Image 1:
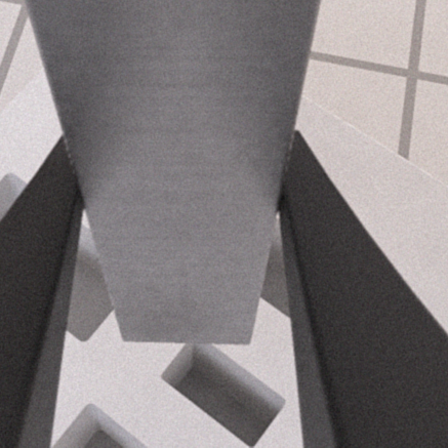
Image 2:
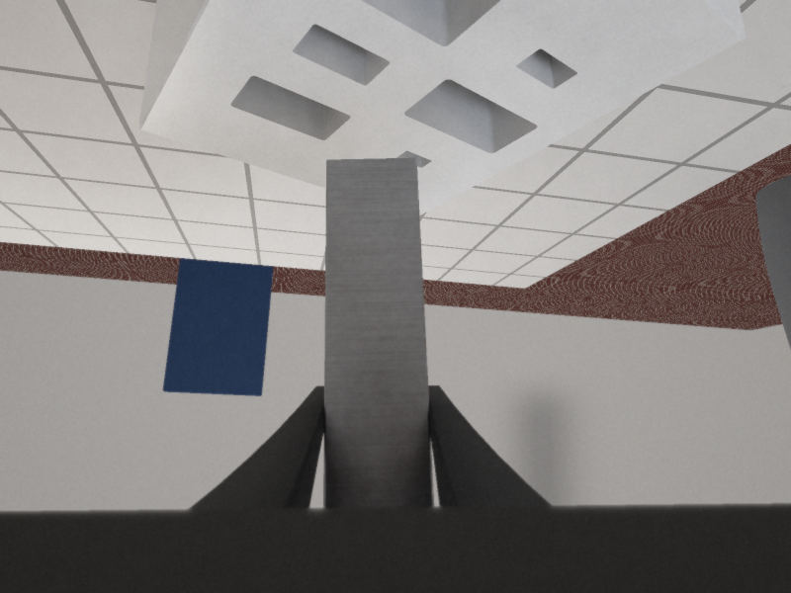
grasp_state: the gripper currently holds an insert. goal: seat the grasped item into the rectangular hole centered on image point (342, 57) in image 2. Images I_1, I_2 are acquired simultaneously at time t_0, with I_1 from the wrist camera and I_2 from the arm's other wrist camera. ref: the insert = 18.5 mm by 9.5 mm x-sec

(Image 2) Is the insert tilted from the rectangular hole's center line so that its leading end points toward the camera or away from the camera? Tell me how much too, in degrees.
Away, 2 deg

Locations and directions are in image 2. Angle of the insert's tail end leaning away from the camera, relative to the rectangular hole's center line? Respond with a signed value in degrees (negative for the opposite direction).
-2

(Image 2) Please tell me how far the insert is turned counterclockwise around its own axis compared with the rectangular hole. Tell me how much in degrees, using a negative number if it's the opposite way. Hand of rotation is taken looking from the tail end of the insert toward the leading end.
+36

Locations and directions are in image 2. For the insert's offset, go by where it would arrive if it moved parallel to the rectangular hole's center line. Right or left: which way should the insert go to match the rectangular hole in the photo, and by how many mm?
Left, 6.7 mm

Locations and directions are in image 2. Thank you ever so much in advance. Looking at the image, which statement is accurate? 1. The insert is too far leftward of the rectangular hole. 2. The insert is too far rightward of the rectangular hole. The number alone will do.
2

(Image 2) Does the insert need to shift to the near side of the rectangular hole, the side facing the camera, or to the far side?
near

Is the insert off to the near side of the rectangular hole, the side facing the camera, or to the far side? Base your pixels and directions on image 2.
far

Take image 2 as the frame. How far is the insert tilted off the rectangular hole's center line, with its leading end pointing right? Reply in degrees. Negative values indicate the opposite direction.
-1
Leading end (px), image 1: [186, 311]
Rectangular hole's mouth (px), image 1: [222, 388]
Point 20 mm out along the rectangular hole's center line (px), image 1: [229, 357]
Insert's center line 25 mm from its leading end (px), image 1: [184, 254]
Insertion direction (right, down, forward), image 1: [0.07, 0.43, 0.90]
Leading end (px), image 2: [372, 171]
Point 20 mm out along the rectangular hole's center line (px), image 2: [340, 139]
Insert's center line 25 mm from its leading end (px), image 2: [374, 282]
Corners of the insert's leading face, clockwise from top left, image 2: [325, 159], [417, 157], [415, 181], [330, 183]
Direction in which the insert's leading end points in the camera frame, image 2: [-0.03, -0.95, 0.31]
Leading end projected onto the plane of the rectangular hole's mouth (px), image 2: [372, 74]
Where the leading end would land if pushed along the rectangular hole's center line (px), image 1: [184, 354]
